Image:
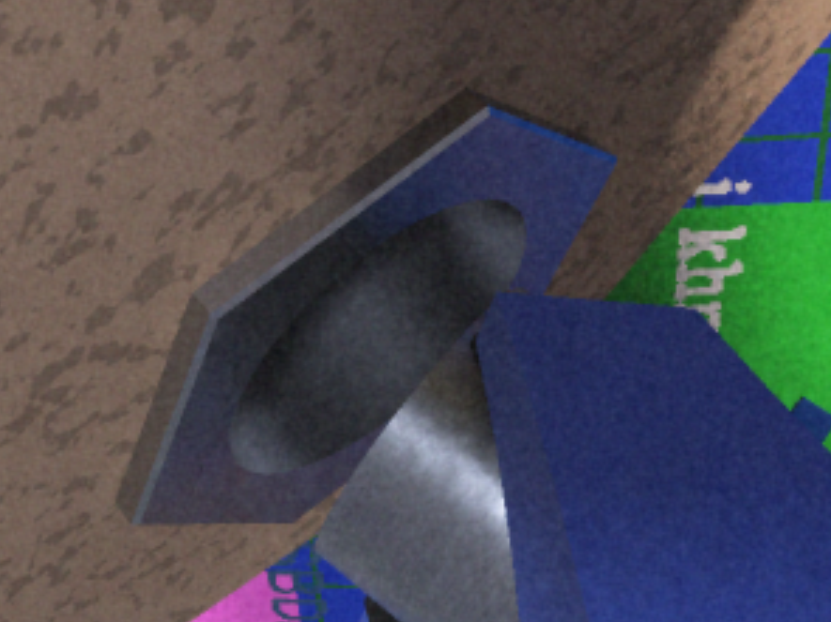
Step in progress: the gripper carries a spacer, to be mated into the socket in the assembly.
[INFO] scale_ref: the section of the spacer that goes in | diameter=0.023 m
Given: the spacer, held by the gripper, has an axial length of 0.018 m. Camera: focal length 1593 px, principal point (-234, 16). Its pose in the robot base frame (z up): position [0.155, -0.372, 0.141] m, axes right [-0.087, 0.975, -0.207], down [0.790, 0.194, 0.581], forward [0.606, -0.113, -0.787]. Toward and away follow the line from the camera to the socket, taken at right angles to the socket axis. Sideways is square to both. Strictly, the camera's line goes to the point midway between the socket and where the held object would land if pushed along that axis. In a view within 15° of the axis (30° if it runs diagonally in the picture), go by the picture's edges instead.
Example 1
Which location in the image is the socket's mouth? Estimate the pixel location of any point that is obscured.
(380, 342)
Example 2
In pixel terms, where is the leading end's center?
(420, 421)
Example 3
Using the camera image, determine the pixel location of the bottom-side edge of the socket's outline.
(243, 467)
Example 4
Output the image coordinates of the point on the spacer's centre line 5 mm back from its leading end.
(486, 470)
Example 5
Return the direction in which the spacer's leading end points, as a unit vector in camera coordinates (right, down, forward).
[-0.66, -0.52, 0.53]
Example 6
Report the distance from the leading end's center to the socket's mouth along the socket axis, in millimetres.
5.5
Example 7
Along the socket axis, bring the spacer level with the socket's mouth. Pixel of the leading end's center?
(363, 363)
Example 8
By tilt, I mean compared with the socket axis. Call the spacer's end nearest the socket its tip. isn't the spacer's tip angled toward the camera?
yes
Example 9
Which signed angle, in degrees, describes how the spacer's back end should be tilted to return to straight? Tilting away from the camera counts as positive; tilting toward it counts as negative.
-11°
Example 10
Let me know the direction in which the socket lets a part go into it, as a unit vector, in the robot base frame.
[0.00, -0.64, -0.77]
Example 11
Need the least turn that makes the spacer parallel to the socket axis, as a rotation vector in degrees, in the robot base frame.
[15, -1, 1]
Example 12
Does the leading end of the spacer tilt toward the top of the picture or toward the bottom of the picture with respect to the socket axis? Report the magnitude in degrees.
9 degrees down
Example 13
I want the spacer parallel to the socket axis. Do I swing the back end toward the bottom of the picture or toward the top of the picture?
Down
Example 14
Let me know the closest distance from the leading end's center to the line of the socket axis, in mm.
2.1
